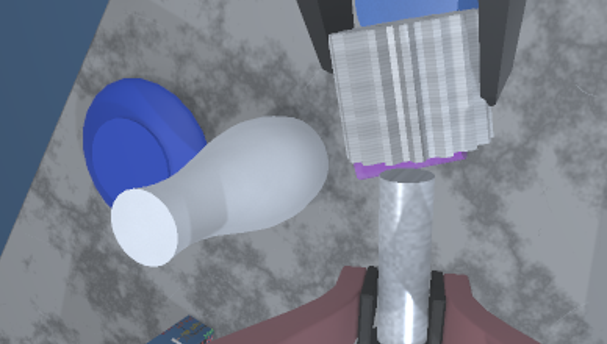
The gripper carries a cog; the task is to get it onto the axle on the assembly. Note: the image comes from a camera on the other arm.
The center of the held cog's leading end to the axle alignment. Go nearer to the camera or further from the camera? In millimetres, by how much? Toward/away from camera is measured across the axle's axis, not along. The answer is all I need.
2 mm nearer

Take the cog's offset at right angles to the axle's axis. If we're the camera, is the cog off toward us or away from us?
away from us

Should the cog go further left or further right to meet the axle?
left

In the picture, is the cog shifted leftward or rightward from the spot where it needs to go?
It's shifted rightward.

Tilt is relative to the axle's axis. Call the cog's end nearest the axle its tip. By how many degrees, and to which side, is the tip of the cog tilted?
9° to the right

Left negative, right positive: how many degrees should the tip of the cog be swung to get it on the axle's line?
-9°

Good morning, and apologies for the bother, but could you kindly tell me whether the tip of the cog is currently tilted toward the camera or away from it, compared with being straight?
Toward

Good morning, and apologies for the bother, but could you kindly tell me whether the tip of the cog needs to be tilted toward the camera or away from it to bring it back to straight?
Away

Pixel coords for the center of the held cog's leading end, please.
(419, 147)

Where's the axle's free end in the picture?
(407, 175)

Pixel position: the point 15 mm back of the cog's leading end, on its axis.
(409, 67)

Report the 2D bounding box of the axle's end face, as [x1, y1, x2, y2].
[379, 168, 434, 183]

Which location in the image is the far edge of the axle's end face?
(407, 168)

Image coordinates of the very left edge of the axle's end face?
(379, 174)

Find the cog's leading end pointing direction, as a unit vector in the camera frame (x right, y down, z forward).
[0.16, 0.89, 0.42]

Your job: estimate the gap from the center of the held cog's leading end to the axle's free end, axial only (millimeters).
5

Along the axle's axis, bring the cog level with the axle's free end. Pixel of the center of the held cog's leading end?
(418, 173)

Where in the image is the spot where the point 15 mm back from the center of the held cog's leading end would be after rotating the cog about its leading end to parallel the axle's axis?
(422, 67)
